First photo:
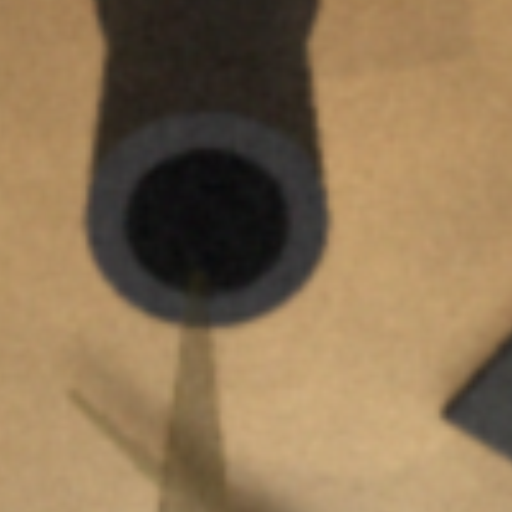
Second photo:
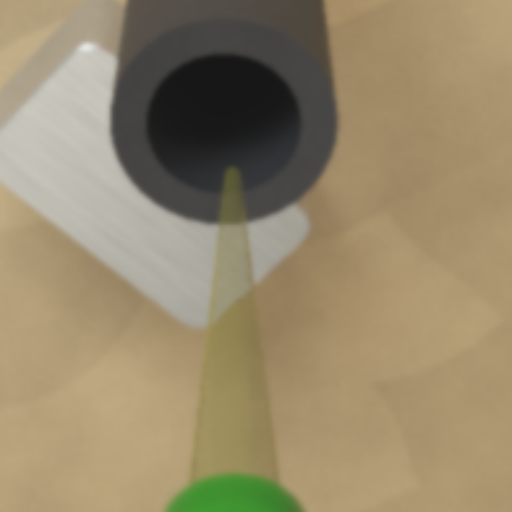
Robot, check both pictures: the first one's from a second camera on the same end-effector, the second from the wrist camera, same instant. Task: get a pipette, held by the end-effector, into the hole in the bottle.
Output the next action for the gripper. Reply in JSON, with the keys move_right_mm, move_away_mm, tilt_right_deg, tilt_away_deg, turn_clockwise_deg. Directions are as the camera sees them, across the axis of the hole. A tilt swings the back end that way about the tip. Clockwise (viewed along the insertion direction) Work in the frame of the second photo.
{"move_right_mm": -0.8, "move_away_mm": 0.0, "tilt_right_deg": 0, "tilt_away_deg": 0, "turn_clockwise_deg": 0}
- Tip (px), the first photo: (197, 276)
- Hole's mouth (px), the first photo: (207, 223)
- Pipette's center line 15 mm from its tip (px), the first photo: (195, 376)
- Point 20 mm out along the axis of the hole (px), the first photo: (207, 346)
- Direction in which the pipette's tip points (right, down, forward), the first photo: [0.00, -0.48, 0.88]
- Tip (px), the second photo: (232, 173)
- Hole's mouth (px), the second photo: (223, 125)
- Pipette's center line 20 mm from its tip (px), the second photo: (233, 296)
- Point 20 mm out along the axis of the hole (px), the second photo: (222, 233)
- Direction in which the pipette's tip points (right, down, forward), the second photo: [0.00, -0.48, 0.88]
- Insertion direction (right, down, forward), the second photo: [0.00, -0.48, 0.88]
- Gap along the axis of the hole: 9.6 mm
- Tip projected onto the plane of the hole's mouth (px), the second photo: (233, 124)
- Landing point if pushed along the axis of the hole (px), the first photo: (197, 220)
